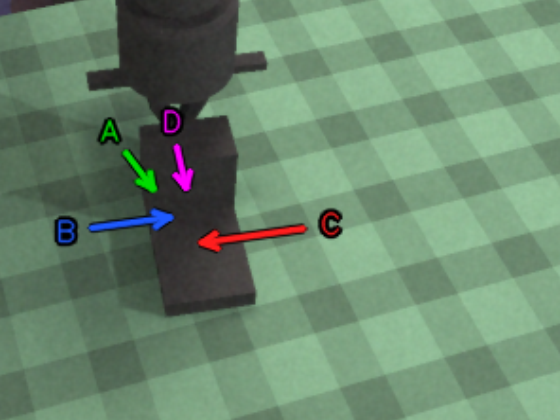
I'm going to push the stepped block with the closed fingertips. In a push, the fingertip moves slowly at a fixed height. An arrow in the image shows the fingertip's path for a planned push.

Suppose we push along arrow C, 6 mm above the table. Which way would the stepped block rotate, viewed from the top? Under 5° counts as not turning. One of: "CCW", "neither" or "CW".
CW
